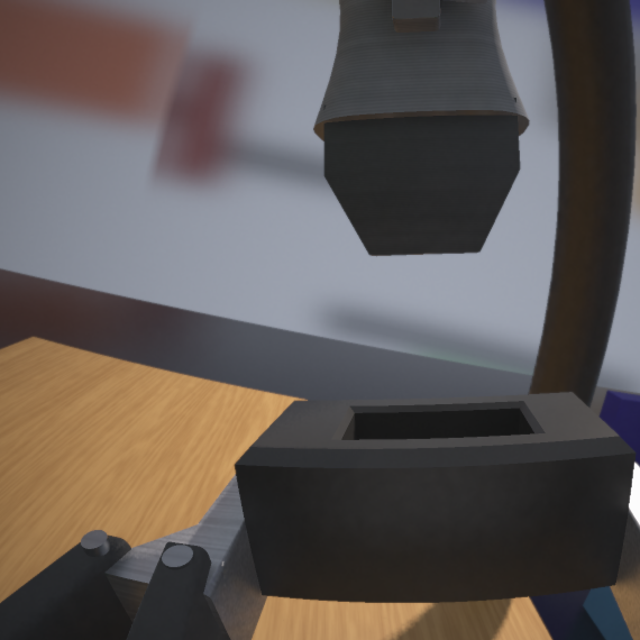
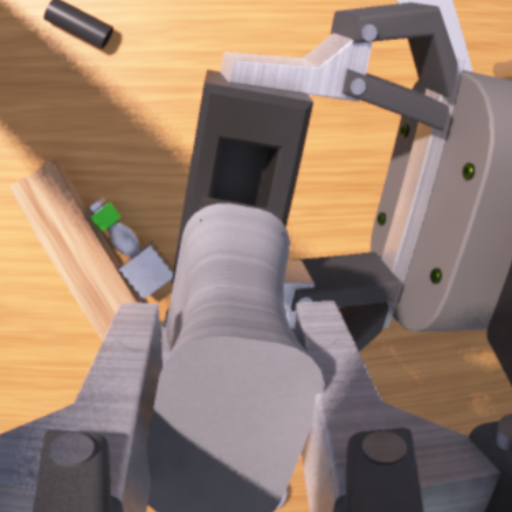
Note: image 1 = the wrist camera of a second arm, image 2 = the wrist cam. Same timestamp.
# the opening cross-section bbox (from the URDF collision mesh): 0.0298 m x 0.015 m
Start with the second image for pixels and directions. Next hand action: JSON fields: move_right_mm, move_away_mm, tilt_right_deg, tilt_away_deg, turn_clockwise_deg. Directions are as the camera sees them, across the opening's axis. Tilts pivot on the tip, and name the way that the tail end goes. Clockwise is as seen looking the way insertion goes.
{"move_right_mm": 3.9, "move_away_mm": -0.4, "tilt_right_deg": 0, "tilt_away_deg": 0, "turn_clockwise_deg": -1}

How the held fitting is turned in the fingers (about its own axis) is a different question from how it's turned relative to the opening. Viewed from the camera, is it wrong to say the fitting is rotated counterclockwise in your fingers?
Yes
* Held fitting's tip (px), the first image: (425, 254)
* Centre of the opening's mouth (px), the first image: (437, 419)
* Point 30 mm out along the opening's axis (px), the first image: (432, 232)
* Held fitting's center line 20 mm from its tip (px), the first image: (421, 134)
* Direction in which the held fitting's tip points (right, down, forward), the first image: [0.03, 0.99, 0.13]
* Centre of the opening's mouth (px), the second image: (240, 198)
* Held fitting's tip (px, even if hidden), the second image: (225, 244)
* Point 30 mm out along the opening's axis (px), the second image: (244, 248)
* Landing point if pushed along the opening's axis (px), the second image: (225, 200)
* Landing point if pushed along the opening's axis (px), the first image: (430, 412)
